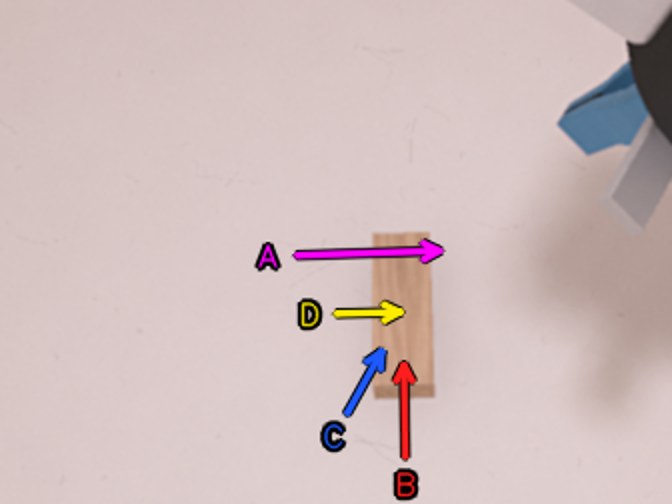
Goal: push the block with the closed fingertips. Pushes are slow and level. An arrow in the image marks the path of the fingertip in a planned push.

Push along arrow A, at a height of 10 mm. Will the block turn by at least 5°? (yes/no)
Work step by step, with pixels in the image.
The push goes from [297, 255] to [439, 250].
In the image, it goes mostly right.
The center of mass is at [402, 314].
The push's line passes above the center of mass.
Pushing right, above the center of mass, turns it clockwise.
Answer: yes
